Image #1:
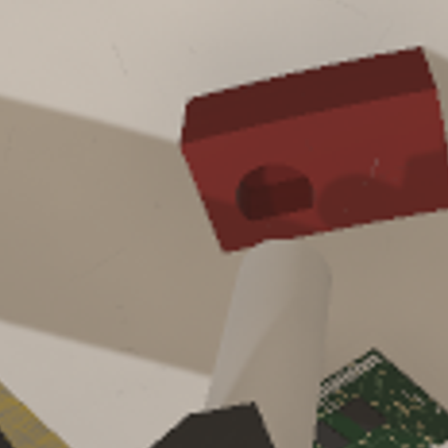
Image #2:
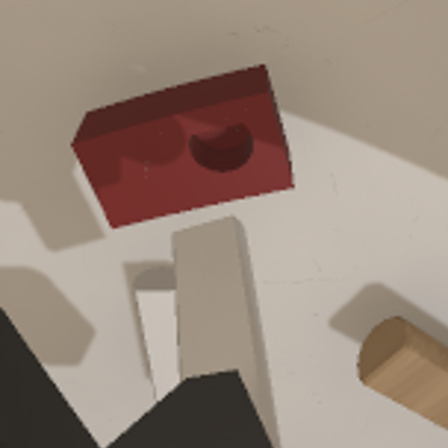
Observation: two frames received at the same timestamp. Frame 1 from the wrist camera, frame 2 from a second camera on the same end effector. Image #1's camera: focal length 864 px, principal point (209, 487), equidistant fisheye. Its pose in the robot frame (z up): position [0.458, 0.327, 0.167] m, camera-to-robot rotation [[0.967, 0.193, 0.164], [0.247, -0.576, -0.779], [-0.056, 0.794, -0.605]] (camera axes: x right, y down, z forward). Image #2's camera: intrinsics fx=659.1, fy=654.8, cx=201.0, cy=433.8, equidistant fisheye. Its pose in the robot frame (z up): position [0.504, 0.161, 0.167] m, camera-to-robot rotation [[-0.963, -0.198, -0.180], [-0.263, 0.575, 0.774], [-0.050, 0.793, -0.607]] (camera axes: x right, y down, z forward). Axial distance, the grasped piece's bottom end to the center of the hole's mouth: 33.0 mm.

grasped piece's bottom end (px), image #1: (285, 277)
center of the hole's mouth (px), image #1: (275, 197)
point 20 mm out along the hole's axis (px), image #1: (275, 256)
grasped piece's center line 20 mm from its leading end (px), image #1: (271, 352)
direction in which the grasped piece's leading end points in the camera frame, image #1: [0.17, -0.74, 0.65]
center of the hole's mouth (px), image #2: (221, 144)
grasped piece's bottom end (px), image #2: (209, 238)
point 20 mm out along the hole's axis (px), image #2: (218, 185)
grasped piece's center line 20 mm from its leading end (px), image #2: (216, 304)
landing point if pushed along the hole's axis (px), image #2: (214, 164)
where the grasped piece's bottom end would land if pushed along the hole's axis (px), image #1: (283, 174)
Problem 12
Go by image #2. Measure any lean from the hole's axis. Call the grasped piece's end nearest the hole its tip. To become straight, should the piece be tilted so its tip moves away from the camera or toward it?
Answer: It should be tilted so its tip moves away from the camera.
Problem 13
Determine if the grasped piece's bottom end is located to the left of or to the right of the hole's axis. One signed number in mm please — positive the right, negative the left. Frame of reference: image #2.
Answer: -1
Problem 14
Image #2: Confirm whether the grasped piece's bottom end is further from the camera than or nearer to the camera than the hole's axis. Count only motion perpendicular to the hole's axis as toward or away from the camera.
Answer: further
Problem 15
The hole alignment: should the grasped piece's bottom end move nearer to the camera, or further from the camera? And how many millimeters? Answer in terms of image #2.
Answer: 6 mm nearer
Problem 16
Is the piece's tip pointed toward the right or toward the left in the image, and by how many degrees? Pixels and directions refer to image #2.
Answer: Toward the left, 7°
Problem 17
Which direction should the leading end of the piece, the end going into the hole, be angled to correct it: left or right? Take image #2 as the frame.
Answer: right
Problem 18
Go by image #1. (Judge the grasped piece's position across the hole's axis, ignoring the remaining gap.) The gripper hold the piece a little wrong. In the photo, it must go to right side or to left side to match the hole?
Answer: Left side
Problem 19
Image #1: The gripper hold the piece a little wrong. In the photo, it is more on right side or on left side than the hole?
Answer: Right side
